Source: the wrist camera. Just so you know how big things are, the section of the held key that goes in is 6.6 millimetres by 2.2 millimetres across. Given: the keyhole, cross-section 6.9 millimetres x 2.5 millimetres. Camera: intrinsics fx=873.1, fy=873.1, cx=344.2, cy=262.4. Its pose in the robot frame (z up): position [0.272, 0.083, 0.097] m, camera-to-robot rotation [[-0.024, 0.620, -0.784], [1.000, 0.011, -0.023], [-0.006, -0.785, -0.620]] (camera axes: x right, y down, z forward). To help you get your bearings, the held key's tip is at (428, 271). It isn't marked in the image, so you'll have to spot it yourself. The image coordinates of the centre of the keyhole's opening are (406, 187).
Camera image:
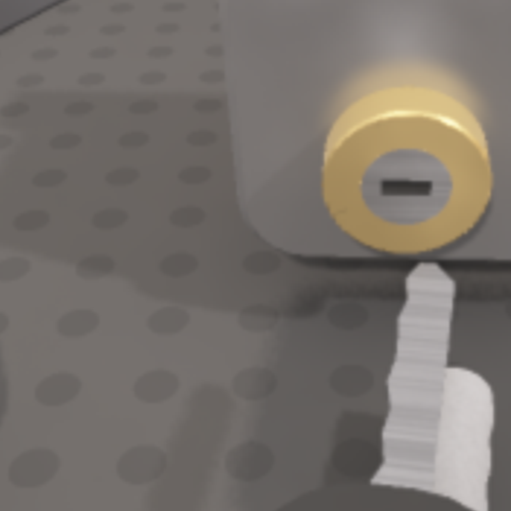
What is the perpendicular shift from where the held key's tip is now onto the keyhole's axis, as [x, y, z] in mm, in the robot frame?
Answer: [0.0, -2.2, -1.0]
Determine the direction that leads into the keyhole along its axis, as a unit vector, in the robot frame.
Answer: [-1.00, 0.01, 0.00]
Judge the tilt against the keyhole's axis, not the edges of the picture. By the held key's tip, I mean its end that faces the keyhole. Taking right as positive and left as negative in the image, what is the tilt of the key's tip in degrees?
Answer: 7.4°
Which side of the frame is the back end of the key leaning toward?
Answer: Left
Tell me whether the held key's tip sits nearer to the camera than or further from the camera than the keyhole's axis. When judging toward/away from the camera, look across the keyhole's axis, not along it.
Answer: Nearer
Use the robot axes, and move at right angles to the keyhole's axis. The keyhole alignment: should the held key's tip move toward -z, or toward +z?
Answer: -z
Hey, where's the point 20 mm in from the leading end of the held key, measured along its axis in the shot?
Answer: (410, 393)
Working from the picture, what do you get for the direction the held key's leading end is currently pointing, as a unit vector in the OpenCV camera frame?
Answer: [0.17, -0.62, 0.77]
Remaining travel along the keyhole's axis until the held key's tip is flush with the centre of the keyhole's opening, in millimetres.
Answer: 19.6 mm
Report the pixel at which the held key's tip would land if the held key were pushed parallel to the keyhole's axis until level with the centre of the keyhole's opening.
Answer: (422, 181)
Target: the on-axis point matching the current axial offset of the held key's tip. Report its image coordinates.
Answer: (409, 277)
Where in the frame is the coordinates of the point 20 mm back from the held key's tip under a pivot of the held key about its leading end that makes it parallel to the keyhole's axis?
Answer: (435, 394)
